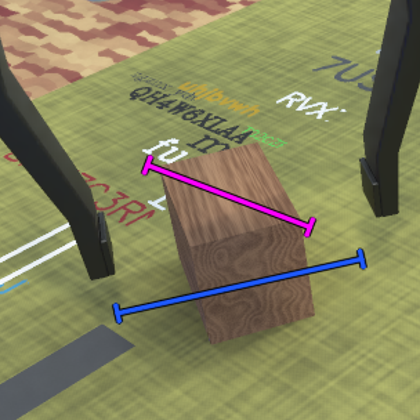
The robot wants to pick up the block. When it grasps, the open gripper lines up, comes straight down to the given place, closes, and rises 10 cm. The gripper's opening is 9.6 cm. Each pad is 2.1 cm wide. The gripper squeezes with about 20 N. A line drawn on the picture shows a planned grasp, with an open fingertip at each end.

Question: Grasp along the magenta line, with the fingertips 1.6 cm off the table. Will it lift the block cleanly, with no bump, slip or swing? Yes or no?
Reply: No
